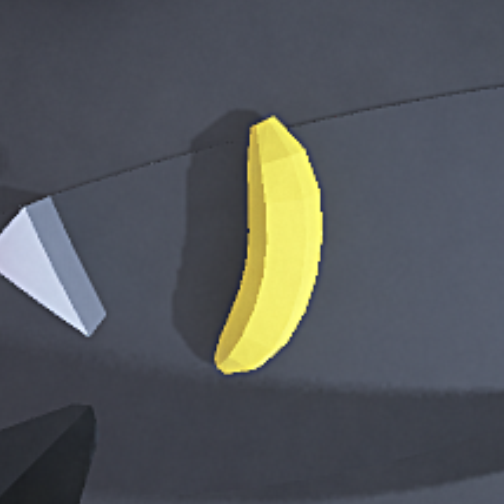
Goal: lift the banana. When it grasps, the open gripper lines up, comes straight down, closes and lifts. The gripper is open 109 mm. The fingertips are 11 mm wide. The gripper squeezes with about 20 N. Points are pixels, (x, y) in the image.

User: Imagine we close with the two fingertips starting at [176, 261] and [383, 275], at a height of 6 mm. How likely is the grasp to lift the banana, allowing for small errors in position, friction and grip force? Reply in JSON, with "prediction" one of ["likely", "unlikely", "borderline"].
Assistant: {"prediction": "likely"}
